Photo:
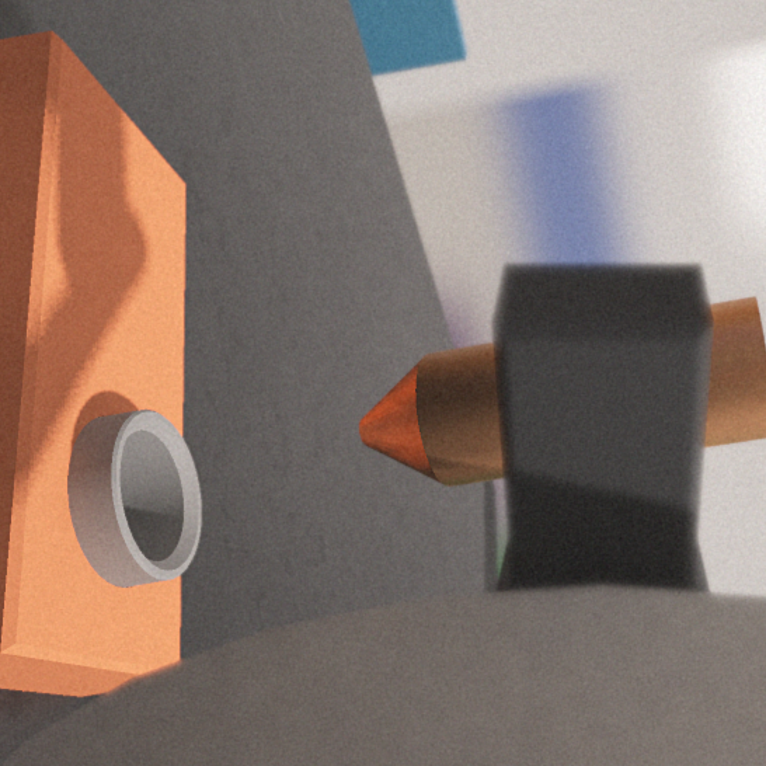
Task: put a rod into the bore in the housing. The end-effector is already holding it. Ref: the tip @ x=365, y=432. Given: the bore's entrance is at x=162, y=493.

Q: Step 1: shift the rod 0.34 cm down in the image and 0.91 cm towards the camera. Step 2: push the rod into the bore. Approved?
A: Not yet. That move goes the wrong way. Swing the rod's tail end 8° away from the camera, pivoting on its tip. Shift the rod 0.34 cm down in the image and 0.91 cm away from the camera. Then push it straight in.
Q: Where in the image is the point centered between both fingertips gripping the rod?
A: x=602, y=375
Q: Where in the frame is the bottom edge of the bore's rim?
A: x=173, y=558
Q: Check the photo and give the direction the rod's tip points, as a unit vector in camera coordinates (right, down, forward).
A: [-0.98, 0.16, 0.15]
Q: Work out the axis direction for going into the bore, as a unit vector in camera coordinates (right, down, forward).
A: [-0.99, 0.17, 0.01]
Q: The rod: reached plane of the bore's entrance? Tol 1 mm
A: No
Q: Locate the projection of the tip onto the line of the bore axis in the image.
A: x=386, y=454
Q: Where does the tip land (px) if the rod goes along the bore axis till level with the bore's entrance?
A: x=123, y=473
